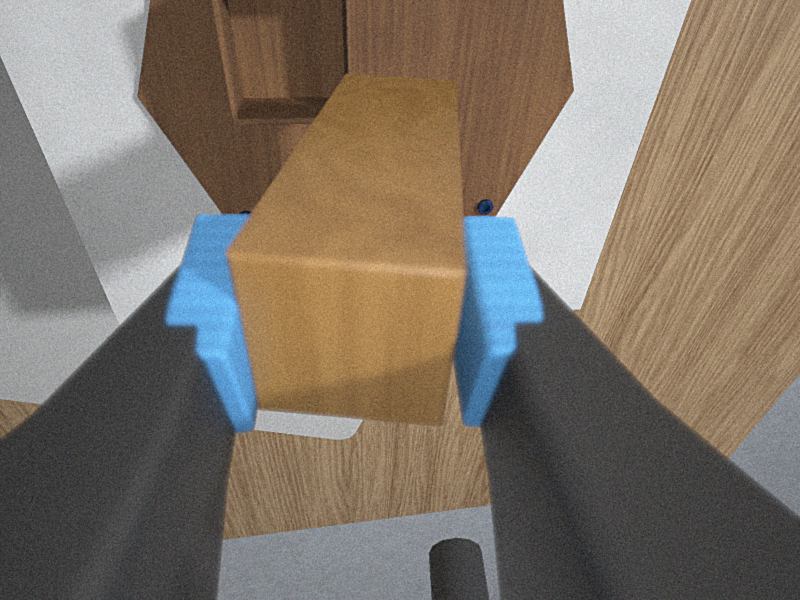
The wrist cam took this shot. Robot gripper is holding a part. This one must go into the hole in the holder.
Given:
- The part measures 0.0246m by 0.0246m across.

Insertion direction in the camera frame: [-0.16, -0.63, 0.76]
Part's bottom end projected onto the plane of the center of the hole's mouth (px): (390, 112)
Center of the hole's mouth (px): (288, 58)
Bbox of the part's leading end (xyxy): [348, 76, 453, 181]
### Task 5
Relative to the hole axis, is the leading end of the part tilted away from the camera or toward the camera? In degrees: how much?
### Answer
Away, 5°
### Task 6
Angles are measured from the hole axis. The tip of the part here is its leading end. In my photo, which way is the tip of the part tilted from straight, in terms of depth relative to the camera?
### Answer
Away from the camera
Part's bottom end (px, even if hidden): (398, 131)
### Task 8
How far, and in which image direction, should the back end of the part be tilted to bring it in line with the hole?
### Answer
13° to the right
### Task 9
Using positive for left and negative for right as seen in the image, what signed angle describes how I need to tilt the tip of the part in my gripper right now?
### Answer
13°
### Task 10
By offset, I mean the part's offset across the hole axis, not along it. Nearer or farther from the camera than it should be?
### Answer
farther
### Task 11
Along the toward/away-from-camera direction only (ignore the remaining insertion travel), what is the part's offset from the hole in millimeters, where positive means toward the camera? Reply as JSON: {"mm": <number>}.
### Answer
{"mm": -18}
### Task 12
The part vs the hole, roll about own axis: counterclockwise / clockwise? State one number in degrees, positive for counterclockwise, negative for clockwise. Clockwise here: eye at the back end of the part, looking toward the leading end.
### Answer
0
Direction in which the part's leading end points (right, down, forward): [0.08, -0.61, 0.79]
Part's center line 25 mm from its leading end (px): (388, 173)
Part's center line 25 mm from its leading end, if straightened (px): (418, 178)
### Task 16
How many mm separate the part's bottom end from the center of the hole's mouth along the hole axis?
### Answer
Hard to tell when looking along the axis: roughly 7 to 21 mm. A look from the side would settle it.
